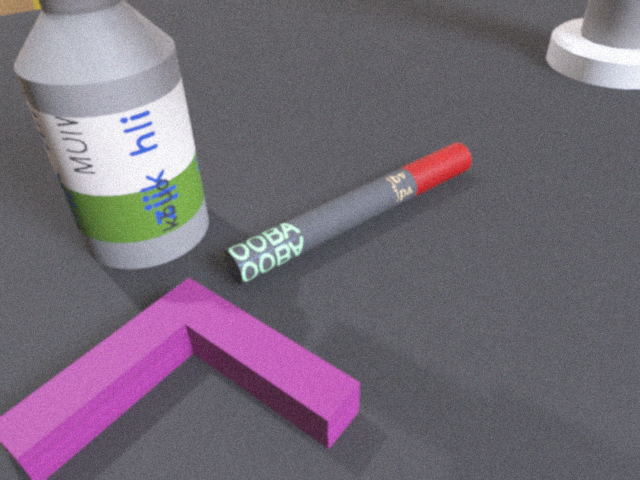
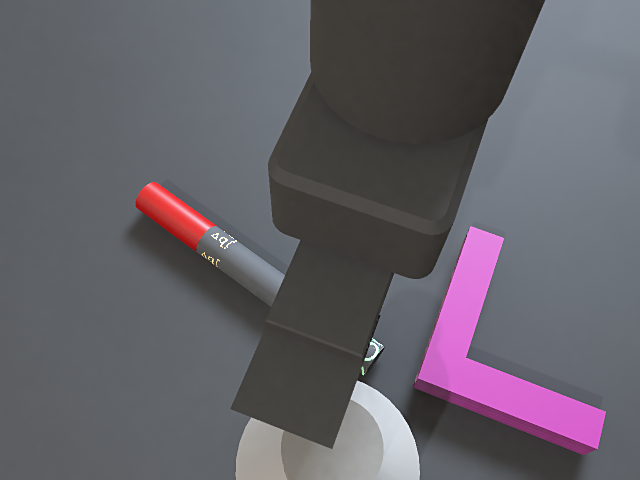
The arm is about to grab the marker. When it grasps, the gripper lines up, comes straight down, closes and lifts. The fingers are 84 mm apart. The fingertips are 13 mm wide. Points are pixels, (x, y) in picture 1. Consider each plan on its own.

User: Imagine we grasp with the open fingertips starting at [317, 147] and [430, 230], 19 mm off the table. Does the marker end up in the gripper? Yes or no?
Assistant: No

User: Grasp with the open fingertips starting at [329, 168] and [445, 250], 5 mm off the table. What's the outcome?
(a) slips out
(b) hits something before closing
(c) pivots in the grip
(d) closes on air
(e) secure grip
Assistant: e

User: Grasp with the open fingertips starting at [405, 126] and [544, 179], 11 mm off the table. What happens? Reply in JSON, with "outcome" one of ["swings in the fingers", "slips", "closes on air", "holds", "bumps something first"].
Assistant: {"outcome": "slips"}
